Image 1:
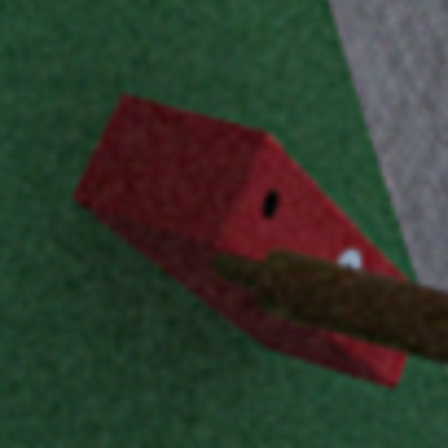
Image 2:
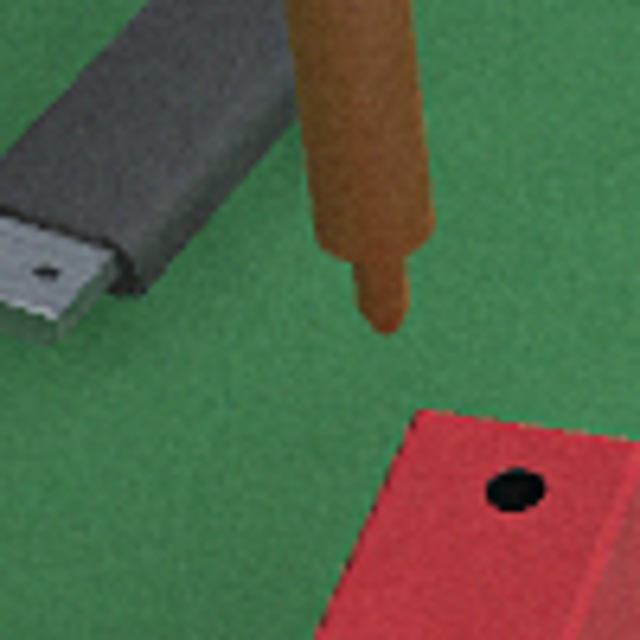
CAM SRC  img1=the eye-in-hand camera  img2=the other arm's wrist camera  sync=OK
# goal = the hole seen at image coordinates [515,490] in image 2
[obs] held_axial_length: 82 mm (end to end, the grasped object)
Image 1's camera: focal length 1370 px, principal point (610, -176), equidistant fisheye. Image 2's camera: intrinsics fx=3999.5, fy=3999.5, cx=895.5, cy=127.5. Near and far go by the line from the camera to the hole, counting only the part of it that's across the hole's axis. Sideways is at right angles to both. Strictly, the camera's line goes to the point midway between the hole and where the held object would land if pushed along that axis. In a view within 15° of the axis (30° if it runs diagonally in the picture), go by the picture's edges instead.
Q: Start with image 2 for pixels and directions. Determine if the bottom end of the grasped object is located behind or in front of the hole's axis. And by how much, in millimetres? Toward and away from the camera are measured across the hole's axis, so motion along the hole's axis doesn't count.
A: behind, 15.9 mm

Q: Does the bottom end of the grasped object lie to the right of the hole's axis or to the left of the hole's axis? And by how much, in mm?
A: left, 7.7 mm

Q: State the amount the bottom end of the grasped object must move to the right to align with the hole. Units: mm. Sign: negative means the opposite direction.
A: +7.7
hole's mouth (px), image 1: (270, 204)
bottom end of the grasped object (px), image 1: (215, 262)
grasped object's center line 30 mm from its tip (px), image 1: (408, 317)
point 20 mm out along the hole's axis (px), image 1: (391, 236)
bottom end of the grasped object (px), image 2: (386, 327)
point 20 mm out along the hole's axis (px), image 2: (490, 288)
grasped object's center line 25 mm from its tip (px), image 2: (354, 57)
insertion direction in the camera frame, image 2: [0.02, 0.76, 0.65]
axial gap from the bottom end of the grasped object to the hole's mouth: 3.0 mm
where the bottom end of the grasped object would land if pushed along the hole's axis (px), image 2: (390, 355)
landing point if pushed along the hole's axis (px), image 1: (197, 256)
